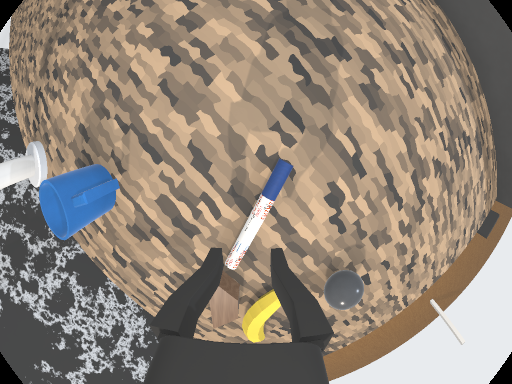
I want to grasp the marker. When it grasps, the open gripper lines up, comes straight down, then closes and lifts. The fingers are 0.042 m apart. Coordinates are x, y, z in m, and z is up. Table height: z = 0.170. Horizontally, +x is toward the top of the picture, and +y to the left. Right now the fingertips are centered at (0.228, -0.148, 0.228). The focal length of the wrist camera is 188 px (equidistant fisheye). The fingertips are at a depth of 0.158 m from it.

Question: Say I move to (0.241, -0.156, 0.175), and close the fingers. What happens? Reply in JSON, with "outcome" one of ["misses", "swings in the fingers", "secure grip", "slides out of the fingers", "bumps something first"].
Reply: {"outcome": "secure grip"}
